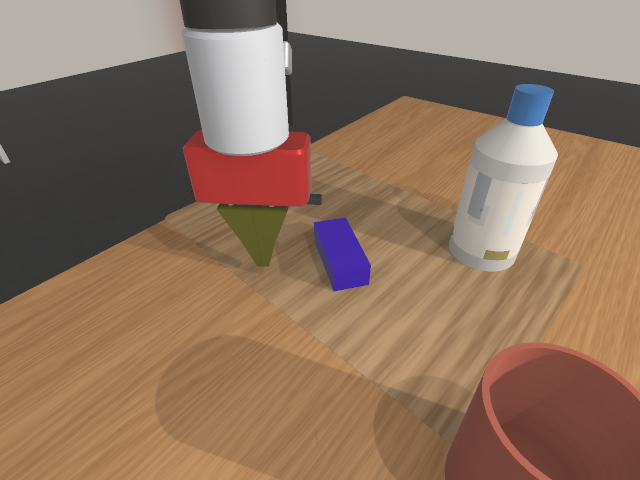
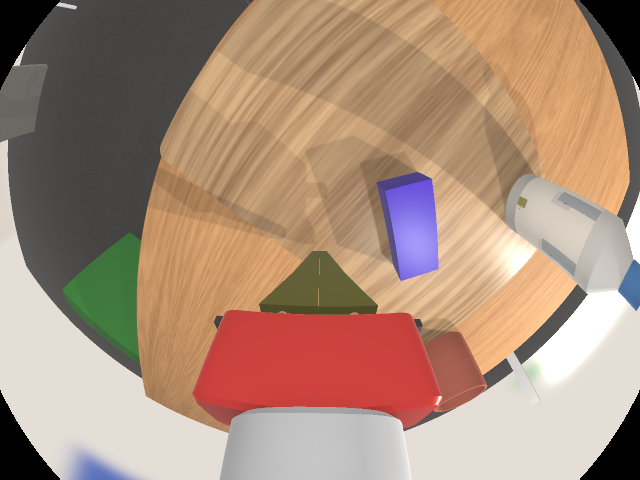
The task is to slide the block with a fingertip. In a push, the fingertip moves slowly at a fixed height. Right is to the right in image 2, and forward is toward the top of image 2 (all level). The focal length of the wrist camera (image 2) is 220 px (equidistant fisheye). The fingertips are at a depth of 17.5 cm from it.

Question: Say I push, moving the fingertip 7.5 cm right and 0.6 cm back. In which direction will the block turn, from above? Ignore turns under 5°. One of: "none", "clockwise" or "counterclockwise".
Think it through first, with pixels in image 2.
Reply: The push goes from (319, 256) to (406, 261).
In image 2, it goes mostly right.
The center of mass is at (410, 227).
The push's line passes below the center of mass.
Pushing right, below the center of mass, turns it counterclockwise.
Answer: counterclockwise
